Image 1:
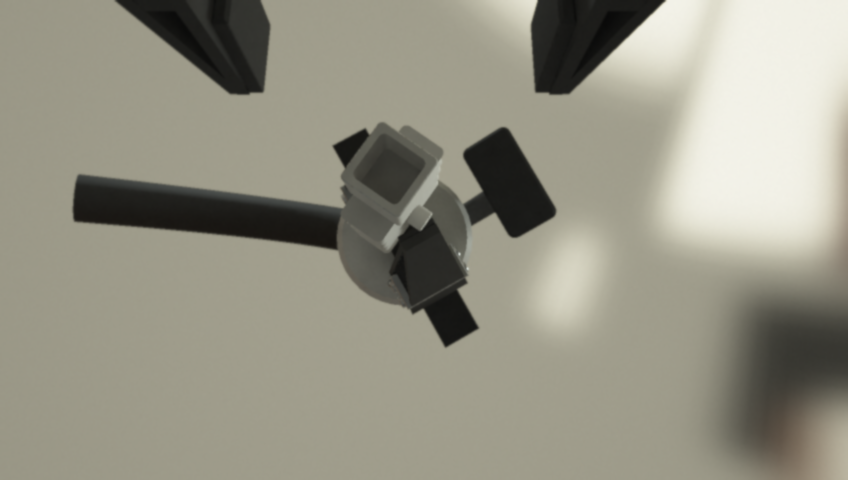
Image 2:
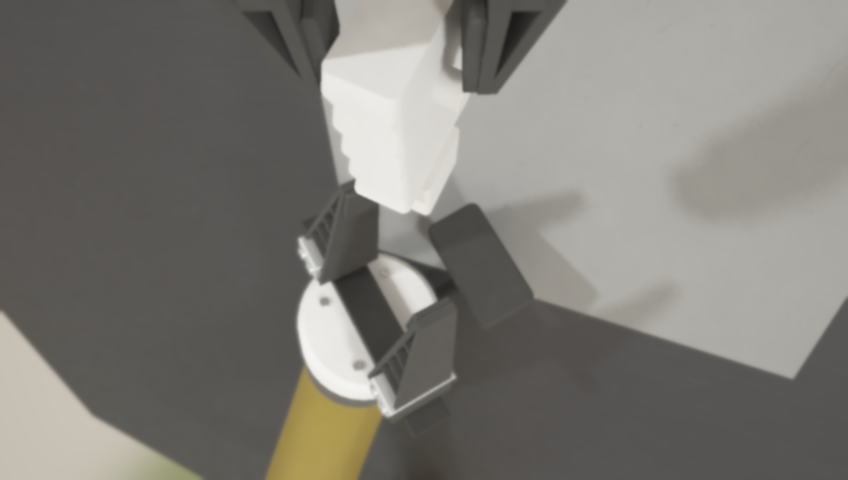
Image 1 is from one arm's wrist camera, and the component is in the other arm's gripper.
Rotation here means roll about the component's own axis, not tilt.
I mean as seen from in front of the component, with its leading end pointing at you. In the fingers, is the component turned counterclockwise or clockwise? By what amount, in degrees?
26 deg counterclockwise
